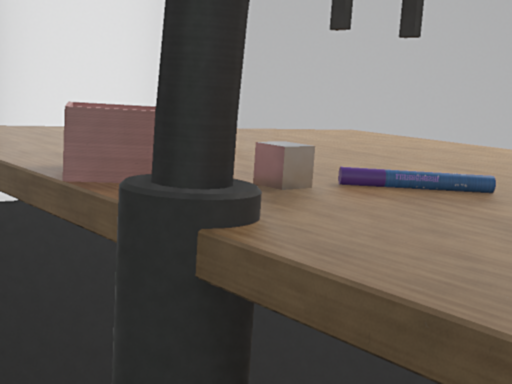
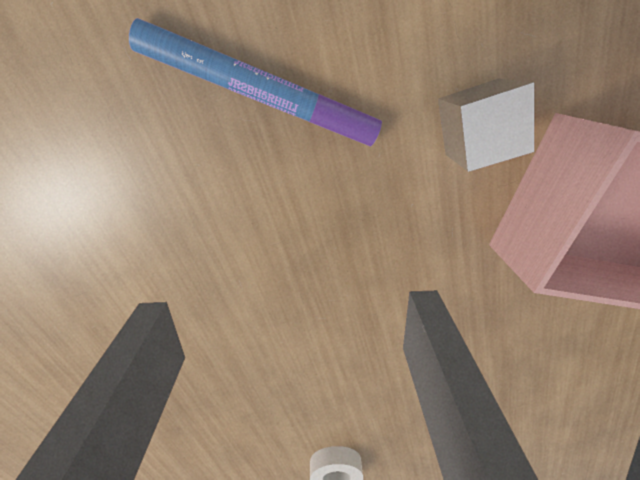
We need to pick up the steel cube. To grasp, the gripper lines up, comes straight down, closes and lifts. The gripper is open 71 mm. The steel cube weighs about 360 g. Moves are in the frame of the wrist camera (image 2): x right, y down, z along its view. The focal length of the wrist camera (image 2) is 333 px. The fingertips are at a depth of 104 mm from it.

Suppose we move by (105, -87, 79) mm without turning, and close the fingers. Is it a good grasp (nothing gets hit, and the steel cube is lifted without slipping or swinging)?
Yes.

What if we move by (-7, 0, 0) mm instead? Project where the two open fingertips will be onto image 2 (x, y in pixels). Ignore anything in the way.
(154, 329) and (381, 319)

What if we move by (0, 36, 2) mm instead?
(179, 441) and (403, 432)
